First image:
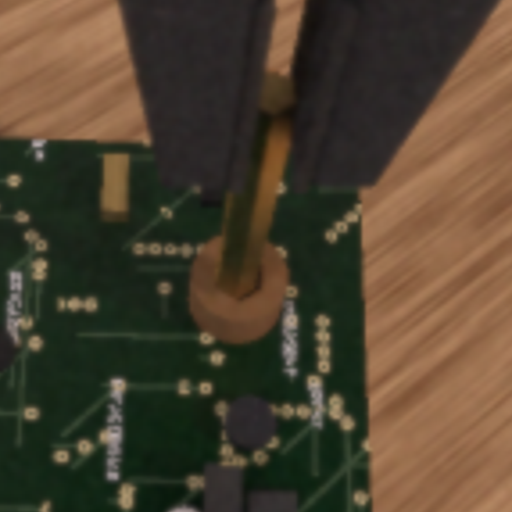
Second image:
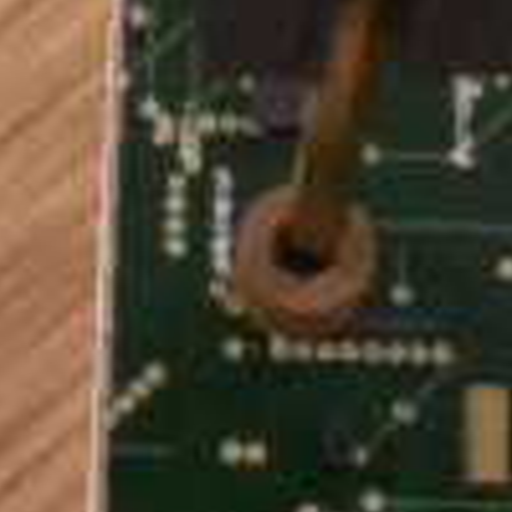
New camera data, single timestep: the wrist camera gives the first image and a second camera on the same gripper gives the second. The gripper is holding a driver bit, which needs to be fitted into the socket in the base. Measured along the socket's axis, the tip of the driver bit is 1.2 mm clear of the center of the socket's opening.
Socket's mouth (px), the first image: (240, 276)
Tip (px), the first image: (234, 280)
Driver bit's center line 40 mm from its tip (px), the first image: (269, 104)
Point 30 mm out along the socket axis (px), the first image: (265, 150)
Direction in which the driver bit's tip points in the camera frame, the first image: [0.00, 0.35, 0.94]
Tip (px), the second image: (315, 228)
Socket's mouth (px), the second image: (305, 246)
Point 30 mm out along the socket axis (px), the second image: (337, 85)
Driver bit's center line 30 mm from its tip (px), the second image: (350, 56)
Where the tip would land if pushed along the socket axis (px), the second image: (314, 234)
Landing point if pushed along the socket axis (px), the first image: (233, 284)
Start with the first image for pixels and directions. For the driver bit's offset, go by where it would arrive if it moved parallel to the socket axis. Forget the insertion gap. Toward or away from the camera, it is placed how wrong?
Too much toward the camera
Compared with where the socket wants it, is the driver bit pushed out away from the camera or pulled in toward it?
Pulled in
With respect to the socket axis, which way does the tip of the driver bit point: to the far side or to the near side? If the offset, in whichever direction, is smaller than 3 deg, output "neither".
neither
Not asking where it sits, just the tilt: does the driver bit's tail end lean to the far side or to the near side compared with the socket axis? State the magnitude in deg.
Near side, 1 deg
